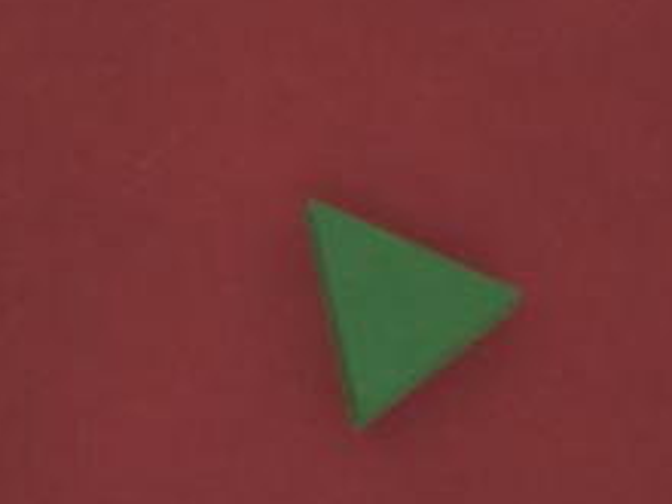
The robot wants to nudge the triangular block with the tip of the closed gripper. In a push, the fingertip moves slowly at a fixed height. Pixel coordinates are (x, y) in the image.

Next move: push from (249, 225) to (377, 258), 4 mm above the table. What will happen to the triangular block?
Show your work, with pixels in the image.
In the image, it goes mostly right.
The center of mass is at (392, 305).
The push's line passes above the center of mass.
Pushing right, above the center of mass, turns it clockwise.
Answer: It slides, and turns clockwise by about 40° (seen from above).
